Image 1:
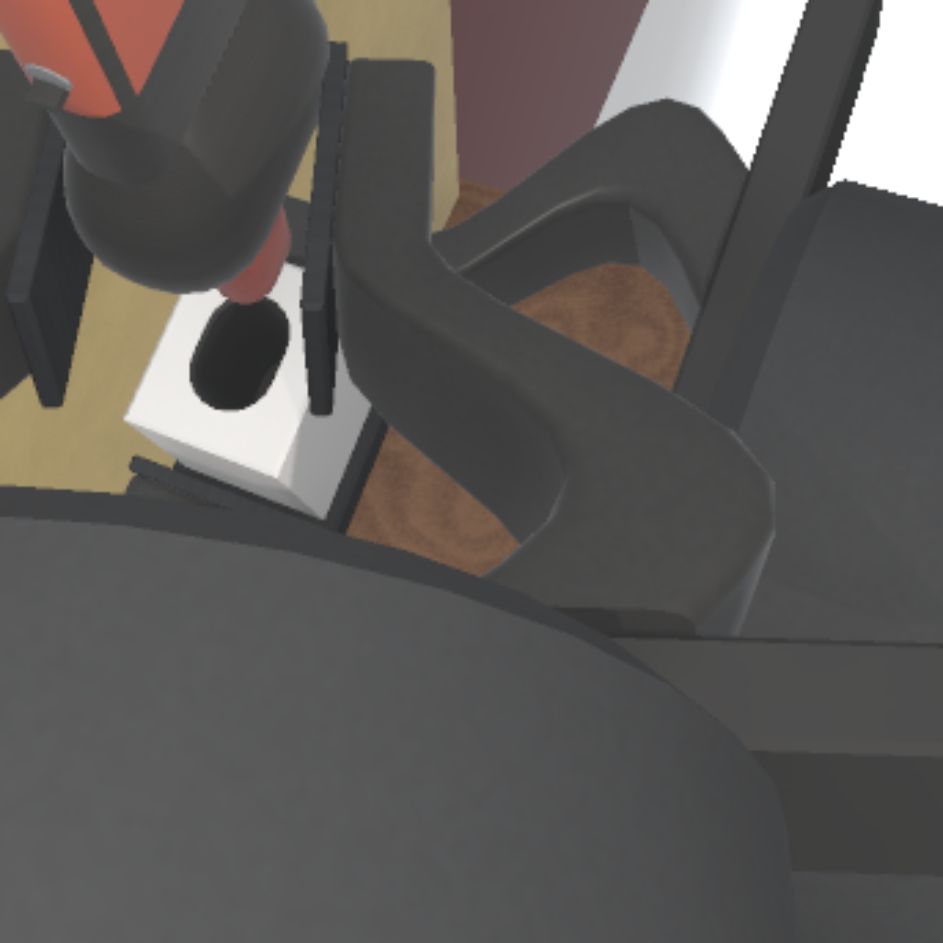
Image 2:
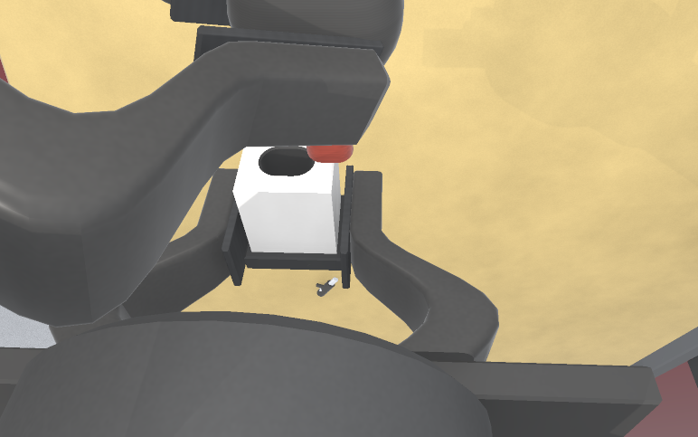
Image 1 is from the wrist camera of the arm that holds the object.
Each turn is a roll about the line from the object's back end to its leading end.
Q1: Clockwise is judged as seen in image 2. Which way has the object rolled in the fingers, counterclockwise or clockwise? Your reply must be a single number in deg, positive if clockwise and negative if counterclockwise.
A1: +19
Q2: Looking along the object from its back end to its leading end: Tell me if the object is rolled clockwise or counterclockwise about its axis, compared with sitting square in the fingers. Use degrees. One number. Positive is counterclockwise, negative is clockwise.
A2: -19
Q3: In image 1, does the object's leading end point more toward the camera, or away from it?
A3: away
